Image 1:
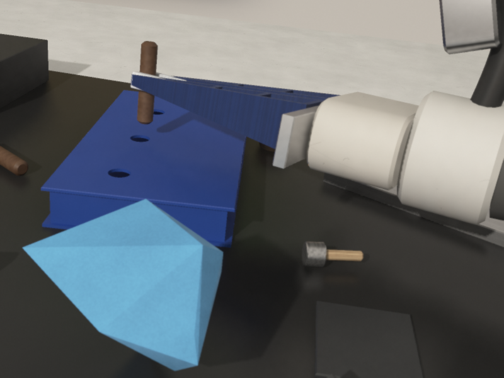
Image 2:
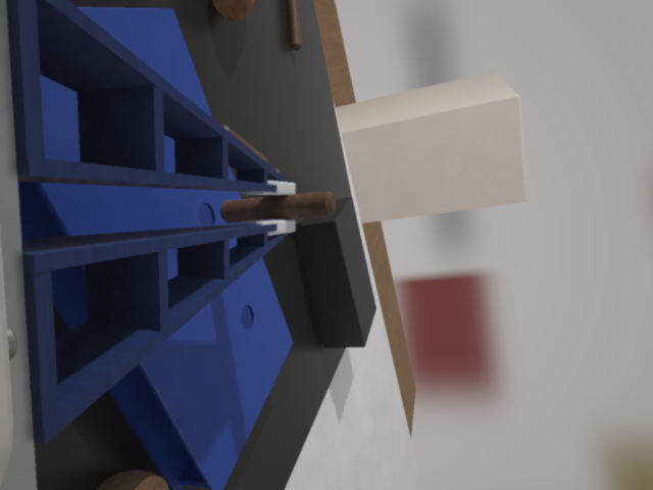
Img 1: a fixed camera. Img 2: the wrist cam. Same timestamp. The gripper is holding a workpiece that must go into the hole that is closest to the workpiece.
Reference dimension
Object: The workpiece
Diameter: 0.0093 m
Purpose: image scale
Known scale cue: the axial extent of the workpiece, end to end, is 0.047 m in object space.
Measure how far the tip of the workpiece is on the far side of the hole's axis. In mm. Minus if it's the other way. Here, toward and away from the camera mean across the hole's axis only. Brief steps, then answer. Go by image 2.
Image 2: tip at (224, 212), hole at (207, 216)
Image 1: tip at (144, 122), hole at (140, 138)
Let g be the gap along the axis, d the offset away from image 2's camera, and s the offset downward in image 2
s ≈ -0.5 mm
In image 2 it looks 7.0 mm out along the axis: 0.82 g + 0.57 d = 7.0
In image 1 it looks 2.4 mm across the axis (right is positive): -0.87 d + 0.5 s = 2.4
Solving: g = 10.7 mm, d = -3.0 mm
Answer: -3.0

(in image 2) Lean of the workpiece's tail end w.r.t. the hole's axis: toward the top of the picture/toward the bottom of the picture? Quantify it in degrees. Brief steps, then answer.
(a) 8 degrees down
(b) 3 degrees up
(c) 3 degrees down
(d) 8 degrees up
Tip at (224, 212)
30 mm back along its center line: (291, 206)
If it were straight, that would be at (290, 202)
The difference has a component of 4.6 px toward the bottom of the picture
At about 2.59 px/mm, that's 4.6 / 2.59 = 1.8 mm
Its tail end leans asin(1.8 / 30) = 3° that way, so its tip points toward the top of the picture
Answer: c
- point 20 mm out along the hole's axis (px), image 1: (141, 106)
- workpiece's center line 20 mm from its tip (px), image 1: (146, 89)
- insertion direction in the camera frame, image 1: [-0.11, 0.91, 0.41]
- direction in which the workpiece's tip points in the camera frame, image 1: [-0.12, 0.93, 0.35]
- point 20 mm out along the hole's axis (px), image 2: (248, 210)
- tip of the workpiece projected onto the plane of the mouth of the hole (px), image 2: (202, 215)
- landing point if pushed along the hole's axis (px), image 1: (144, 139)

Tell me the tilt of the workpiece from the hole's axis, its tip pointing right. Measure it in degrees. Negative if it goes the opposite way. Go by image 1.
-1
